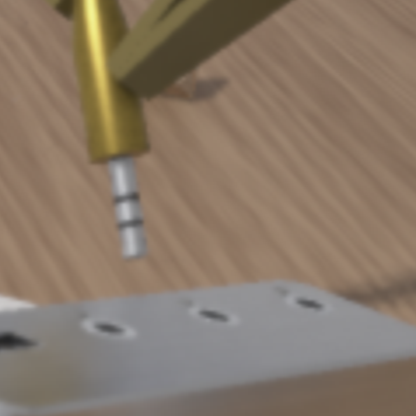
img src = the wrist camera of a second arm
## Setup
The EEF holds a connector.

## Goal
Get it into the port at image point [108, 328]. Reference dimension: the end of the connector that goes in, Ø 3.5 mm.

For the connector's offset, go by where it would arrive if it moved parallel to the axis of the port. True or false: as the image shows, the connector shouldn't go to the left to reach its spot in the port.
False

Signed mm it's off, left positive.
-1.3 mm

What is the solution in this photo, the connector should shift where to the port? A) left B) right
A

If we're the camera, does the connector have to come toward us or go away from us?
toward us

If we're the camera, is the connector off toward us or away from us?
away from us

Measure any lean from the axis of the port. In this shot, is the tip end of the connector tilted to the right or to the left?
It's tilted to the right.

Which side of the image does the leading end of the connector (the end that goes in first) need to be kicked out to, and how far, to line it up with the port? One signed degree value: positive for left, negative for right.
23°

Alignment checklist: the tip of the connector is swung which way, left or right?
right

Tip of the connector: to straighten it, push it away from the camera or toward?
Away

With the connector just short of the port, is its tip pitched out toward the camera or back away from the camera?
Out toward the camera

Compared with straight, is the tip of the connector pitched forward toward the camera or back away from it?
The tip is pitched forward toward the camera.
